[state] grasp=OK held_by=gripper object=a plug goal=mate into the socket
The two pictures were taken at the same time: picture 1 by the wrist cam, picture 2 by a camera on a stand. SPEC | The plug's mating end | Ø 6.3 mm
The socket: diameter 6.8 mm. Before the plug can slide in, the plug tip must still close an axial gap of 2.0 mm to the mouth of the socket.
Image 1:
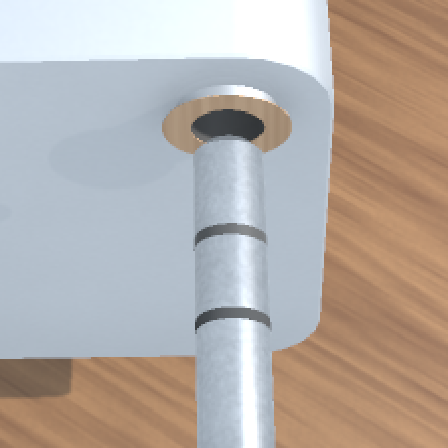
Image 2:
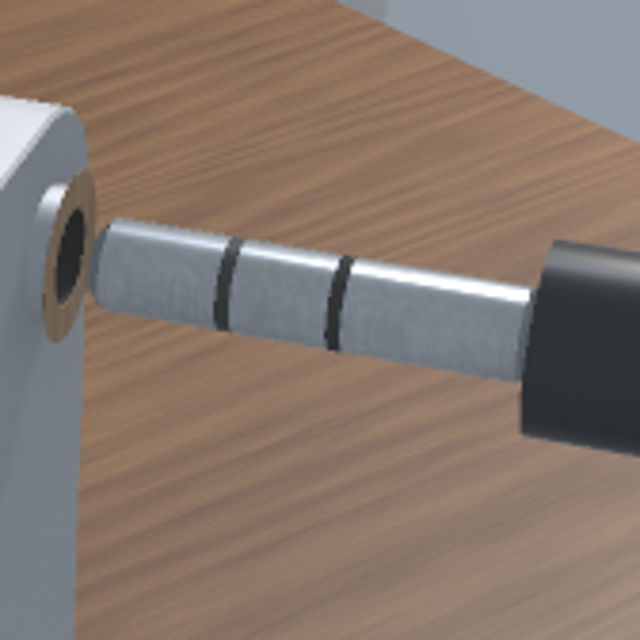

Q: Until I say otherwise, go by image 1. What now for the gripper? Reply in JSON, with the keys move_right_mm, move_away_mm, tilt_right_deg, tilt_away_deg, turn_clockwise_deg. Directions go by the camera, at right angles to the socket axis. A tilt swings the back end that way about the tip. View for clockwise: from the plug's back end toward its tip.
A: {"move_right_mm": 0.0, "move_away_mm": 0.0, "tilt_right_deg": 0, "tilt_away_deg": 0, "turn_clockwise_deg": 0}
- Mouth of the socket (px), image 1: [227, 127]
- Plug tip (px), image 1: [227, 147]
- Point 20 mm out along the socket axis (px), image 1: [232, 339]
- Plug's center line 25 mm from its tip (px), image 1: [235, 422]
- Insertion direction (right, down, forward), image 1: [0.00, -0.77, 0.64]
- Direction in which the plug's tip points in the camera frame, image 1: [0.00, -0.77, 0.64]
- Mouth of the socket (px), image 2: [69, 256]
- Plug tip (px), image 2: [97, 261]
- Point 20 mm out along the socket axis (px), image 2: [359, 306]
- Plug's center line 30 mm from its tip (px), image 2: [540, 337]
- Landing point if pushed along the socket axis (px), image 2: [69, 256]
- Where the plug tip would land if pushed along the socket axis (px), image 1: [227, 127]
